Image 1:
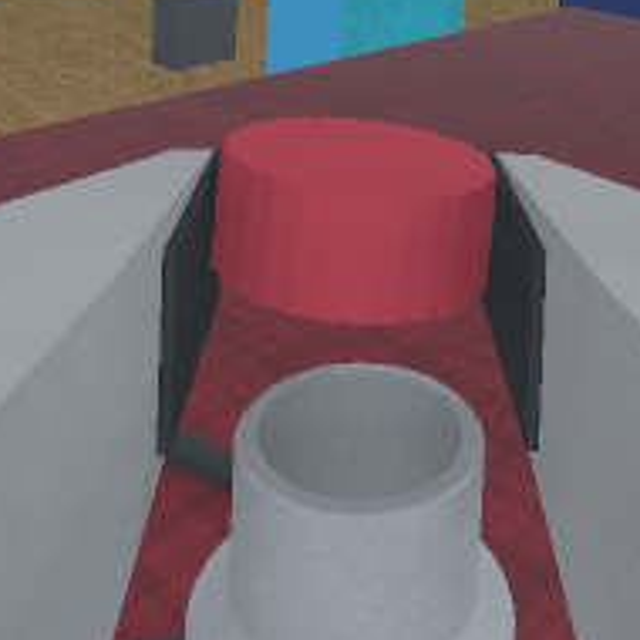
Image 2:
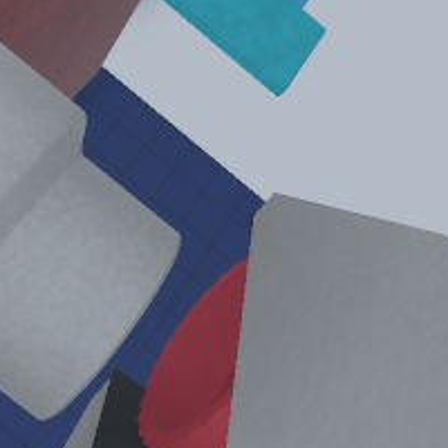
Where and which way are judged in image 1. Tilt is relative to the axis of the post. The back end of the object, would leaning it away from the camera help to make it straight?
No
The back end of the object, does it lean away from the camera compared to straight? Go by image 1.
Yes
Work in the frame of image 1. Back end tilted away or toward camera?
away
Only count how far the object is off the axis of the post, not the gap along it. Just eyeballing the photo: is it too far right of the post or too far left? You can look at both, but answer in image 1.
It's too far left.
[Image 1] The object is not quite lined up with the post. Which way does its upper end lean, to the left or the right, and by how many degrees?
To the right, 4°
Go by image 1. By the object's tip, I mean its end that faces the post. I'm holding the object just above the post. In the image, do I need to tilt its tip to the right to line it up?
Yes
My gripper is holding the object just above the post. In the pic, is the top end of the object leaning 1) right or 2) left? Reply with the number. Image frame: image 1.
1
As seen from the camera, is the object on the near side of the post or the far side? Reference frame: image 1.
far
